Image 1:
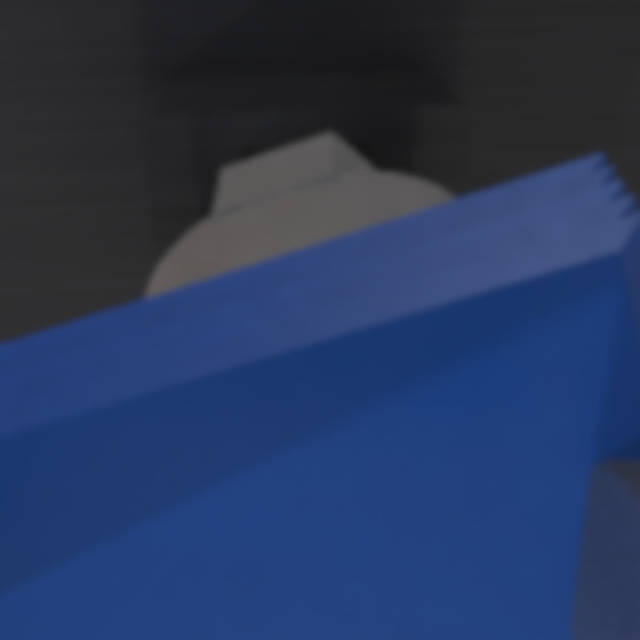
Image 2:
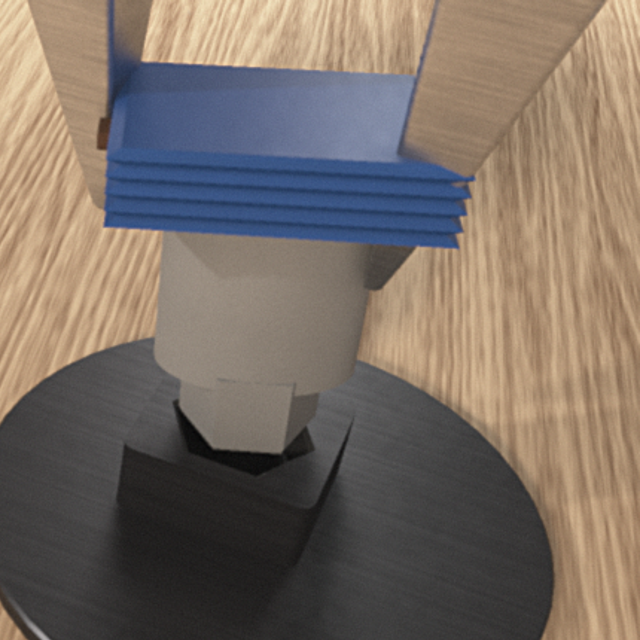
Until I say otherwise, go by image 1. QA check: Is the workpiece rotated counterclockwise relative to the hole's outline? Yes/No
Yes

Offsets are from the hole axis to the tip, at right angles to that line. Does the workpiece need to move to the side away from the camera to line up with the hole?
Yes

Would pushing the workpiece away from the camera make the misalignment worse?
No

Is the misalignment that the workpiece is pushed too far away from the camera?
No

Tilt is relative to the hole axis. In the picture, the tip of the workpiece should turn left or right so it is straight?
left
